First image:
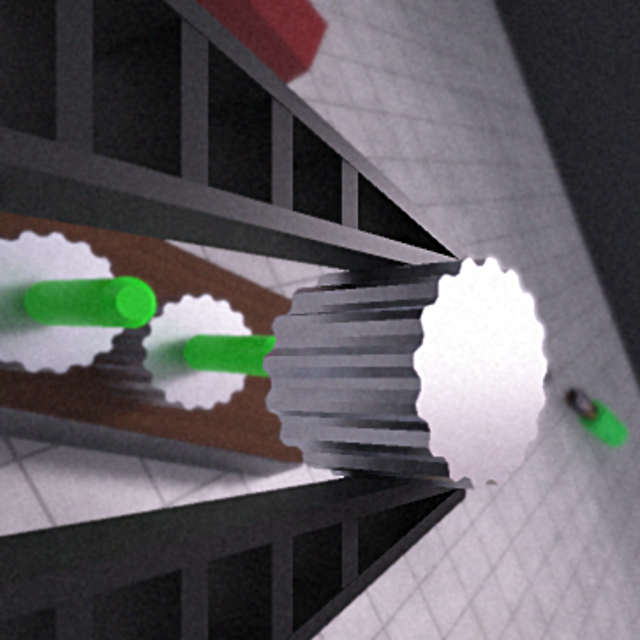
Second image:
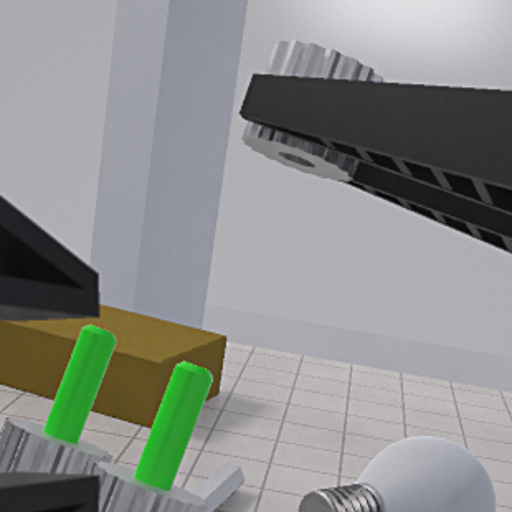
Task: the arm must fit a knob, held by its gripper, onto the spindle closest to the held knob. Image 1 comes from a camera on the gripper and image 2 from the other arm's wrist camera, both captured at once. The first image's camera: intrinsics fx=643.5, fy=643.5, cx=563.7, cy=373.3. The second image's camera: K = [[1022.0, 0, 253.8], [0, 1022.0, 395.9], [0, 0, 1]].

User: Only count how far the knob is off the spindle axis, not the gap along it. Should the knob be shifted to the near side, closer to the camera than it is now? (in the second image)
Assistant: Yes
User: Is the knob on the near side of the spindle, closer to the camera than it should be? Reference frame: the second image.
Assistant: No
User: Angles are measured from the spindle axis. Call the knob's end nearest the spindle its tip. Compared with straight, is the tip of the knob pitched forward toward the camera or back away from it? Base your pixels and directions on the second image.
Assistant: The tip is pitched back away from the camera.
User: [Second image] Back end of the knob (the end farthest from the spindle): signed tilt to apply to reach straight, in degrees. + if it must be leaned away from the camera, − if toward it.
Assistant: 2°
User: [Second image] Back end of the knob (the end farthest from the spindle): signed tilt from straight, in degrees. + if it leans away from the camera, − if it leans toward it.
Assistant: -2°
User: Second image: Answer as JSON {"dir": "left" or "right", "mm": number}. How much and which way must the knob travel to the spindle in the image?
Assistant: {"dir": "left", "mm": 3.8}
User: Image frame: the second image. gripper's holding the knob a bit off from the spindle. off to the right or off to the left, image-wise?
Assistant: to the right
